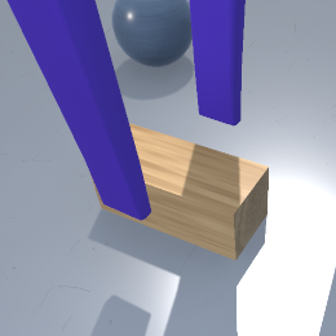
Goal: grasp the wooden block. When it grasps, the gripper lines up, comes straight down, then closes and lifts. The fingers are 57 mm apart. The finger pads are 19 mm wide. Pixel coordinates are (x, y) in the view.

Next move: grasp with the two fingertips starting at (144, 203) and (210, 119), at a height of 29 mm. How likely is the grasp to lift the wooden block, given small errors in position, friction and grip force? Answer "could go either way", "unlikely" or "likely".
unlikely
